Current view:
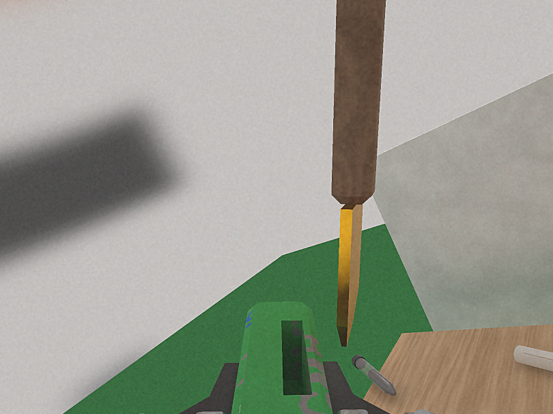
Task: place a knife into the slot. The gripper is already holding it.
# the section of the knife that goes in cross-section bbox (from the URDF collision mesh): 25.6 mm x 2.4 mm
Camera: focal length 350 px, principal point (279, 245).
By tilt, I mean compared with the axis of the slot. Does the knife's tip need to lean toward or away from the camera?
It needs to lean away from the camera.
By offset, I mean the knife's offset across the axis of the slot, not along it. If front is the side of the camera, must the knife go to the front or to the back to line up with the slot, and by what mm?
To the front, 8.1 mm.
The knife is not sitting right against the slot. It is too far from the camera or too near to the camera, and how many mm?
Too far from the camera, by 8.1 mm.
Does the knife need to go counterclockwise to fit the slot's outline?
Yes
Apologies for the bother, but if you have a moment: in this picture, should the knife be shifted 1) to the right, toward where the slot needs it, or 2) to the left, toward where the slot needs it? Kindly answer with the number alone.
2
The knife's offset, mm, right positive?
13.1 mm
